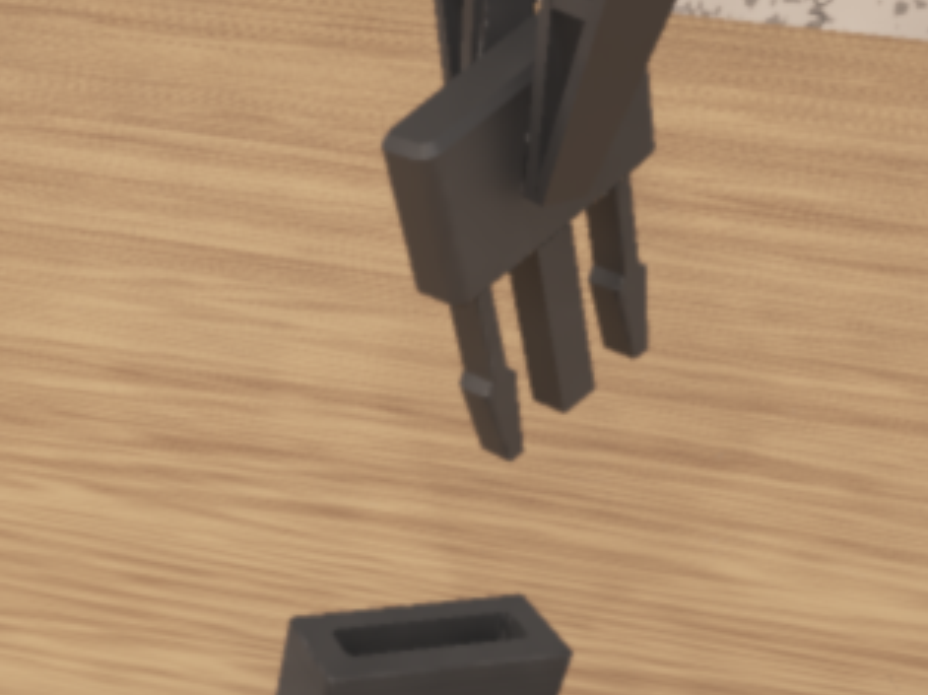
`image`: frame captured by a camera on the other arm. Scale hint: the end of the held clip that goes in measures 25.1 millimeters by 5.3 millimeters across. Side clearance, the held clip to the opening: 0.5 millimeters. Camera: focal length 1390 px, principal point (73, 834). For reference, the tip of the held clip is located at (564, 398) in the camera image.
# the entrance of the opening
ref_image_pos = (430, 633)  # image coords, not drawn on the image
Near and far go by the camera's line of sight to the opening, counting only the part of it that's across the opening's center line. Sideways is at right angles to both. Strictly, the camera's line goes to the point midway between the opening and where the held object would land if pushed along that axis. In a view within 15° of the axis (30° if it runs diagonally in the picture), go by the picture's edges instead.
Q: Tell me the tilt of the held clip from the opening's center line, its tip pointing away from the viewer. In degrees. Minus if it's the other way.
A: +20
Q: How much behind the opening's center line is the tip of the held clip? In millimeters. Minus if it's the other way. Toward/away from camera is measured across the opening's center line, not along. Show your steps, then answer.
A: Tip at (564, 398), opening at (430, 633)
Gap along the axis ≈ 29.2 mm
Pushed straight in, it lands at (503, 603)
Its miss has a component of 45.1 px away from the viewer
Scale that way ≈ 3.96 px/mm
Offset = 45.1 / 3.96 = 11.4 mm
Answer: +11.4
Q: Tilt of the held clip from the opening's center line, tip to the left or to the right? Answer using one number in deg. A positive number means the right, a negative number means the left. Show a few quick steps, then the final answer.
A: Tip at (564, 398)
30 mm back along its center line: (527, 174)
If it were straight, that would be at (643, 130)
The difference has a component of 100.5 px to the left
At about 9.73 px/mm, that's 100.5 / 9.73 = 10.3 mm
Its tail end leans asin(10.3 / 30) = 20° that way, so its tip points to the right
Answer: +20
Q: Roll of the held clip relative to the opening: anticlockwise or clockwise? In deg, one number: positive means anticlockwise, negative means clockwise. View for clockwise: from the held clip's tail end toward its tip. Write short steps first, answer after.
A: Across its tip, its midline runs from (494, 455) to (633, 341)
Matched to the opening, that would run from (478, 442) to (651, 352)
So it's rolled about 17° anticlockwise
Answer: +17
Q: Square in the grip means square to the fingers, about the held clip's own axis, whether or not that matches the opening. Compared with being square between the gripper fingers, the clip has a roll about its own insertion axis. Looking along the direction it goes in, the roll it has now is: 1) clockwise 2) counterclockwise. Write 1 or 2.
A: 2
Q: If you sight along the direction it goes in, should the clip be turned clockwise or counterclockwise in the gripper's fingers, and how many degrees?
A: Clockwise, 12 degrees
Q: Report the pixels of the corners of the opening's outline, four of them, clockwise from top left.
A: (329, 629), (509, 611), (531, 637), (347, 657)
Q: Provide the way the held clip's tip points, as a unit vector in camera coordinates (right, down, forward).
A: [0.39, 0.55, 0.74]
